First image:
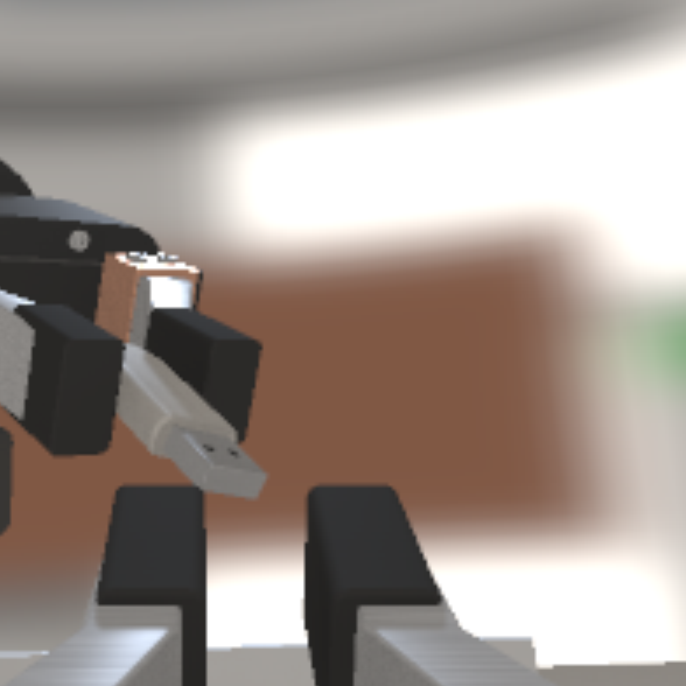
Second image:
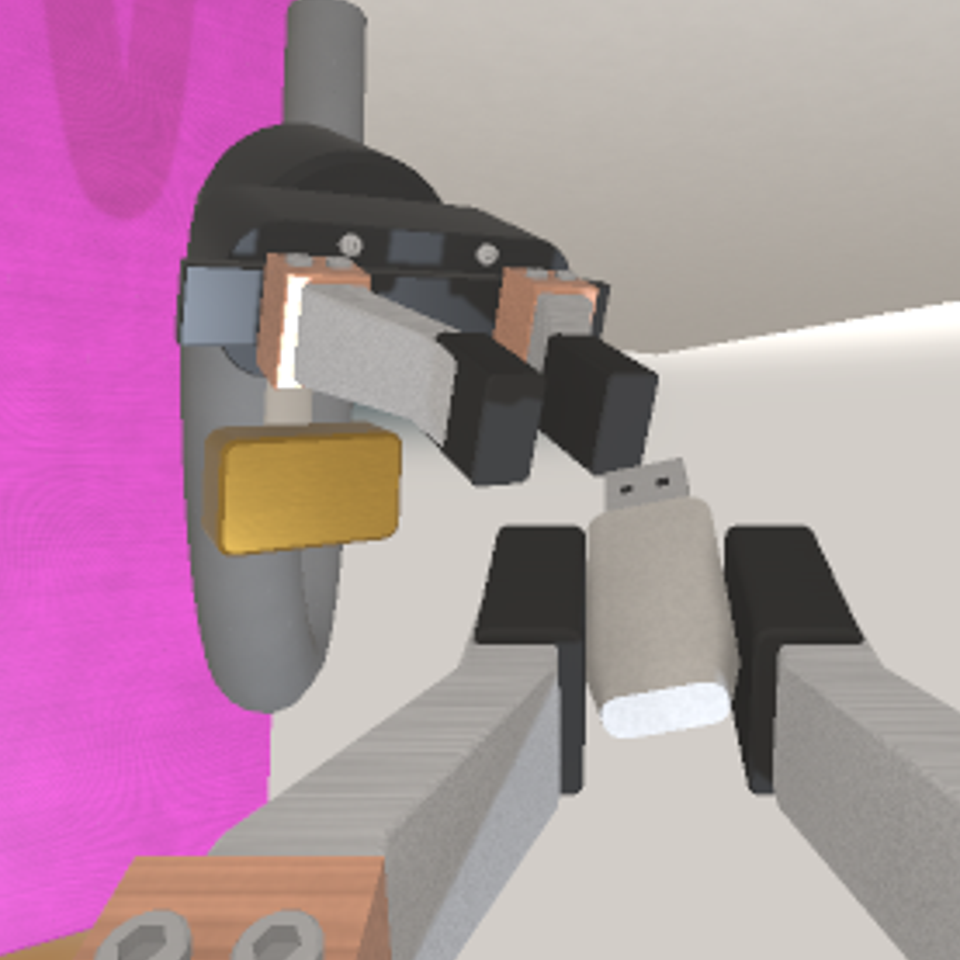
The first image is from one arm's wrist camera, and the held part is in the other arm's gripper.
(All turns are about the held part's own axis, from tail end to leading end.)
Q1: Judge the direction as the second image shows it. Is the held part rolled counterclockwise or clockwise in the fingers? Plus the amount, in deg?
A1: counterclockwise, 14°
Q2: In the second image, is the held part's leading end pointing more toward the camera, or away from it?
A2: away
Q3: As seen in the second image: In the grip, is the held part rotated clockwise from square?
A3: no
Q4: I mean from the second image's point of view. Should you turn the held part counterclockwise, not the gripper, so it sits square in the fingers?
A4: no
